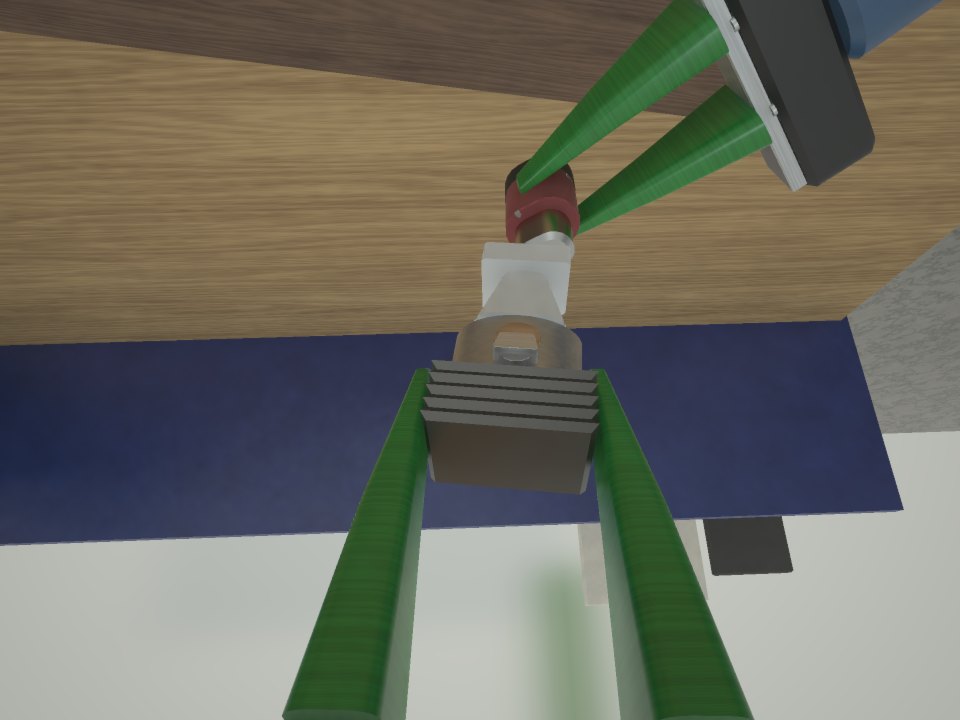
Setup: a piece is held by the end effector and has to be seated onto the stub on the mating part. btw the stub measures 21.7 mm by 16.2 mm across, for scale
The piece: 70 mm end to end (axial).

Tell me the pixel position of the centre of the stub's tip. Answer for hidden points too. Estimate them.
[545, 257]
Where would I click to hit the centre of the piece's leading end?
[526, 270]
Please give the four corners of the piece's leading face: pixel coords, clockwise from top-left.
[484, 241], [571, 245], [565, 297], [485, 293]
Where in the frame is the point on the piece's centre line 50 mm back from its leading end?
[513, 394]
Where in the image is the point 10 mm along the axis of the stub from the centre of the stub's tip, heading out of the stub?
[546, 274]
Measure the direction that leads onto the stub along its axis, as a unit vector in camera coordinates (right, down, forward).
[0.02, -0.72, 0.69]
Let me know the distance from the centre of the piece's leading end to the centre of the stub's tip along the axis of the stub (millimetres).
27 mm
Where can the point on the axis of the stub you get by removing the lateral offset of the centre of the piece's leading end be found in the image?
[549, 306]
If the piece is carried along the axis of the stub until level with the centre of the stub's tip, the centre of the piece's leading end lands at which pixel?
[524, 222]
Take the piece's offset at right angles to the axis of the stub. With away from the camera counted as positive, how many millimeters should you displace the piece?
15 mm
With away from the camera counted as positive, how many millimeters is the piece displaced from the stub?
-15 mm
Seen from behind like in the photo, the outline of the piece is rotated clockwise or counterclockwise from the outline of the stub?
clockwise
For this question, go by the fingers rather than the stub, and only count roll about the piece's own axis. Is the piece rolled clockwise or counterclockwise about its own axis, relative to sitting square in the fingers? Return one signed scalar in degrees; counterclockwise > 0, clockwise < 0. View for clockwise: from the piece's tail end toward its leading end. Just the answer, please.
0
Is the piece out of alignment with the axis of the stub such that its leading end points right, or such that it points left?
Right
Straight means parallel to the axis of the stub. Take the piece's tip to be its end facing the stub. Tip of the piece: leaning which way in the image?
Right
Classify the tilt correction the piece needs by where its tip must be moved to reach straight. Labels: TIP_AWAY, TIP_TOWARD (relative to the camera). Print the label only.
TIP_AWAY
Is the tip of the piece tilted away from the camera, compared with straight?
No
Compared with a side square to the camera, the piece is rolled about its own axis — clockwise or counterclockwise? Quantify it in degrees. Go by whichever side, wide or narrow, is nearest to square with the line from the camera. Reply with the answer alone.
Counterclockwise, 3 degrees
